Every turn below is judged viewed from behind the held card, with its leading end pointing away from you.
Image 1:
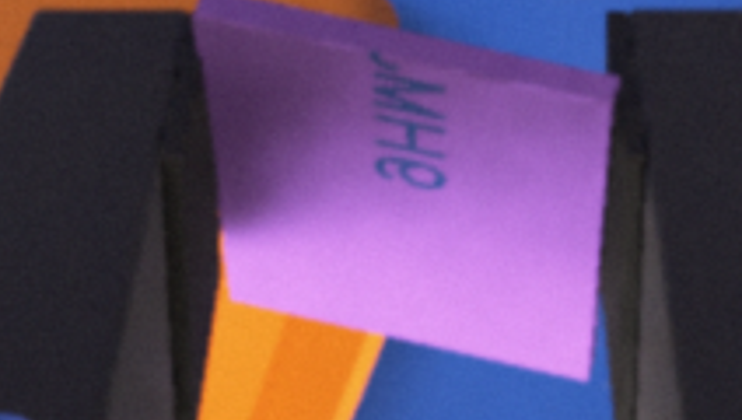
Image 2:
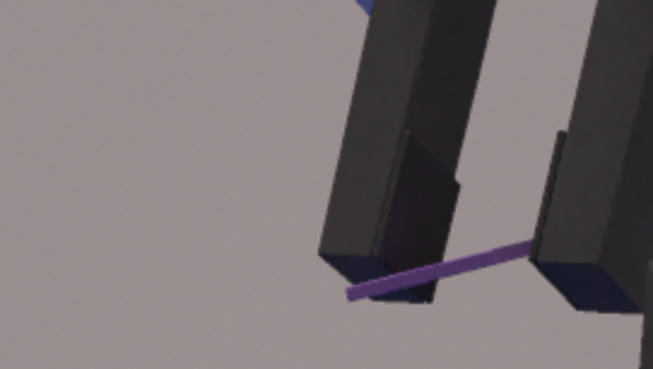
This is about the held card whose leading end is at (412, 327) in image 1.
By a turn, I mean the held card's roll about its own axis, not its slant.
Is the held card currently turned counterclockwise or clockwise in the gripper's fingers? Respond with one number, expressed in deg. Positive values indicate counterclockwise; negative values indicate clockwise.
-15
